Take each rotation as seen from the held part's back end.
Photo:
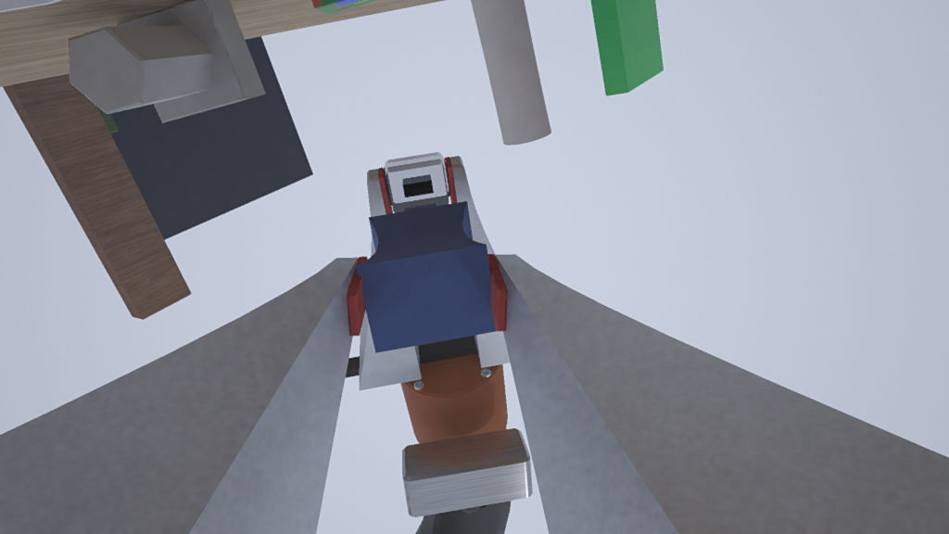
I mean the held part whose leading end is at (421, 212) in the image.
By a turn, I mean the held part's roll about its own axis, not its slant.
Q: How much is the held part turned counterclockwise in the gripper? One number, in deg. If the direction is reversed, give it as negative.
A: 8.4
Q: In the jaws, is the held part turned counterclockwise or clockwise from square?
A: counterclockwise
